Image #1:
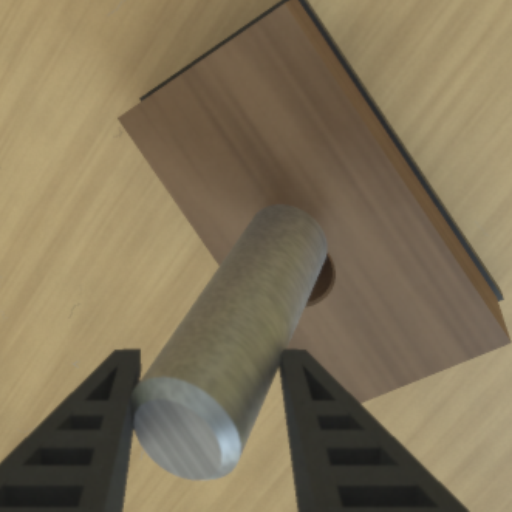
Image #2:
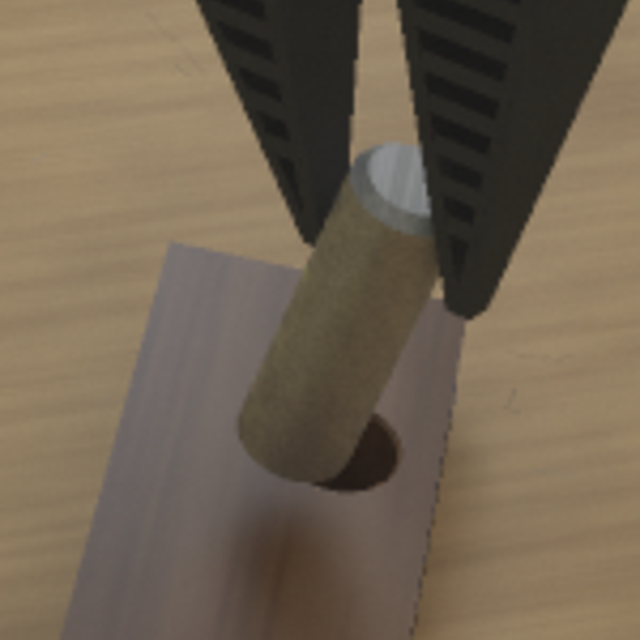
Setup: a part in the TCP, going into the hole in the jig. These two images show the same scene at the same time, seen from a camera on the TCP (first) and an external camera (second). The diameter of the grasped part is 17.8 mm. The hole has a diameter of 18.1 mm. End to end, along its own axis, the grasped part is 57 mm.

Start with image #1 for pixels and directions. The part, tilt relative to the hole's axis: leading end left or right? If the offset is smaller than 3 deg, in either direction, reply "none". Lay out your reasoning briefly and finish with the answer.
Leading end at (289, 236)
50 mm back along its center line: (197, 402)
If it were straight, that would be at (241, 387)
The difference has a component of 39.4 px left
At about 6.83 px/mm, that's 39.4 / 6.83 = 5.8 mm
Its rear end leans asin(5.8 / 50) = 7° that way, so its leading end points right
So: Right

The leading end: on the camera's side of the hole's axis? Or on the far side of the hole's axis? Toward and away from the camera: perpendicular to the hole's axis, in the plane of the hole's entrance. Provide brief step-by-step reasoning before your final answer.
Image #1: leading end at (289, 236), hole at (294, 270)
Image #2: leading end at (289, 445), hole at (339, 445)
Let g be the gap along the axis, d the offset away from image #1's camera, and s the offset to the right in image #1
s ≈ -3.1 mm
In image #1 it looks -6.7 mm out along the axis: 0.5 g + 0.87 d + 0.02 s = -6.7
In image #2 it looks -1.5 mm out along the axis: 0.7 g + 0.48 d + 0.53 s = -1.5
Solving: g = 9.0 mm, d = -12.8 mm
So: Camera's side

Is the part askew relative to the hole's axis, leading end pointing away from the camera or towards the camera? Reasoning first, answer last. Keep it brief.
If it were straight, the part would be seen about 27° from end-on
It's seen about 35° from end-on
Its rear end leans 35 - 27 = 8° away from the camera, so its leading end points towards the camera
So: Towards

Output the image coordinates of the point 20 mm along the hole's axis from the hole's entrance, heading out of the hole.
(281, 317)

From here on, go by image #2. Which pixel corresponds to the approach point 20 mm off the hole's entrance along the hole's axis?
(360, 353)

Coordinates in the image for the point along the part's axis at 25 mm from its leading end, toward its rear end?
(342, 334)

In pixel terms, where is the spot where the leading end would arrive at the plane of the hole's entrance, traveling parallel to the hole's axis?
(281, 485)

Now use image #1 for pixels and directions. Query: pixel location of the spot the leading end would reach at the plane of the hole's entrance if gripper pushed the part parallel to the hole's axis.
(294, 220)
